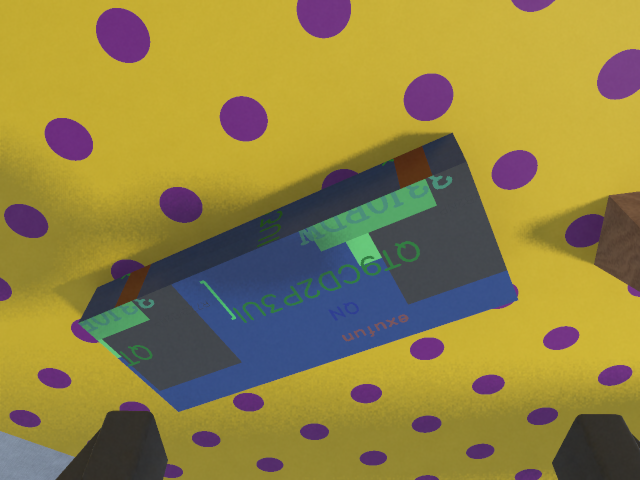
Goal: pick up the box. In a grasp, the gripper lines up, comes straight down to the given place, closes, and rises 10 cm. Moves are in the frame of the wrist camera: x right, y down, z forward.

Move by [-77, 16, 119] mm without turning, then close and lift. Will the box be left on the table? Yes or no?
Yes

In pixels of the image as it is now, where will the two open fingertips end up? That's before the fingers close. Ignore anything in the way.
[75, 370] and [271, 371]

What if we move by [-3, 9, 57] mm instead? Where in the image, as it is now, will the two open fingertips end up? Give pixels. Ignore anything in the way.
[205, 396] and [471, 398]

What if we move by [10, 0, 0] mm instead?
[204, 436] and [605, 439]

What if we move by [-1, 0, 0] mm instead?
[156, 436] and [557, 439]

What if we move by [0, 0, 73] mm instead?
[223, 359] and [467, 361]

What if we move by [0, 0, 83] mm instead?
[228, 353] and [459, 355]
